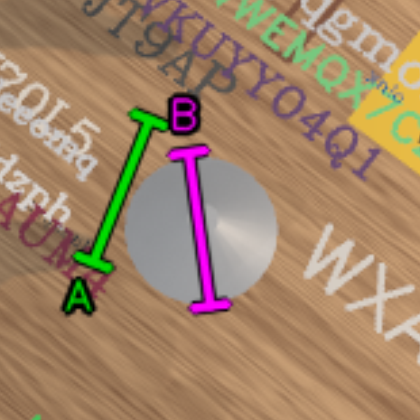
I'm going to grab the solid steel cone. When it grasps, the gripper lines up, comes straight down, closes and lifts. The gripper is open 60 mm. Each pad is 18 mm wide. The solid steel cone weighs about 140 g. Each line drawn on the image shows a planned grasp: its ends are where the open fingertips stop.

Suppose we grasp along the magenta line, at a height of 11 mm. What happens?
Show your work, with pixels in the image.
Open fingertips: [188, 152] and [210, 306]
Way in: clear.
The fingers overlap it by 5 mm from their tips.
They meet a corner or a slope.
That's too steep for friction to hold.
Answer: It slips out of the fingers as they lift.
